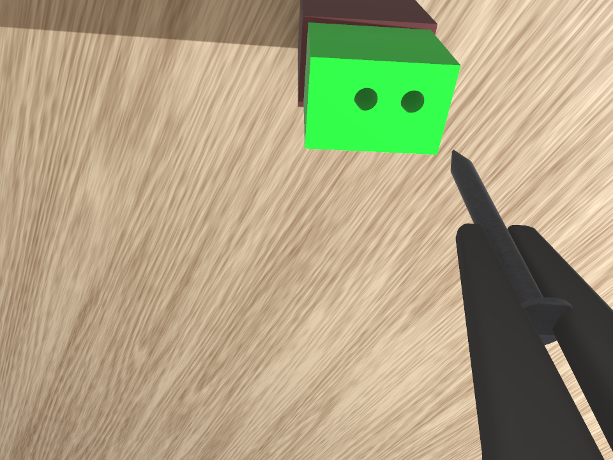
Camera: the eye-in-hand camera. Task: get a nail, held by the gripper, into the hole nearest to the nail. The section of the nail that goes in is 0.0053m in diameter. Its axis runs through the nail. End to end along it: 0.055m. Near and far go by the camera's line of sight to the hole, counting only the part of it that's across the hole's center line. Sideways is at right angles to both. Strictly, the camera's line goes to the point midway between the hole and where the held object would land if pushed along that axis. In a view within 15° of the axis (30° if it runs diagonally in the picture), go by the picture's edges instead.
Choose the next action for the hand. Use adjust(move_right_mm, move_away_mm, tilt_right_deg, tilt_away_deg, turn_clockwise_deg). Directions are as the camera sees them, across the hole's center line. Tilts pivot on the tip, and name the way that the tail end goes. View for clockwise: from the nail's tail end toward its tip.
adjust(-3.5, 2.5, 2, -2, 0)

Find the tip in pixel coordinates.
[453, 151]

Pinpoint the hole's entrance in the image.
[412, 101]

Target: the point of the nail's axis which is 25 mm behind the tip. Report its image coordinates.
[483, 212]

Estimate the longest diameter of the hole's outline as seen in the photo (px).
25

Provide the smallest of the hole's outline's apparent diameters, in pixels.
21

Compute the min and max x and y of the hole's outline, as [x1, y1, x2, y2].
[400, 90, 424, 112]

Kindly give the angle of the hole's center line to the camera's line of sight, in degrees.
25.9

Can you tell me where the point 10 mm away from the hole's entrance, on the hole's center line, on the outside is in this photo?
[418, 114]

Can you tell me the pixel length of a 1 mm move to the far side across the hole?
2.8

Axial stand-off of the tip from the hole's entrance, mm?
41.3 mm

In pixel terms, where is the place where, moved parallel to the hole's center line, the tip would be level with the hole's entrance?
[419, 90]

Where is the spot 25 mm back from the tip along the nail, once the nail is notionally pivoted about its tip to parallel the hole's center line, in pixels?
[485, 208]

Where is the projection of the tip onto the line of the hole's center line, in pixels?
[444, 165]
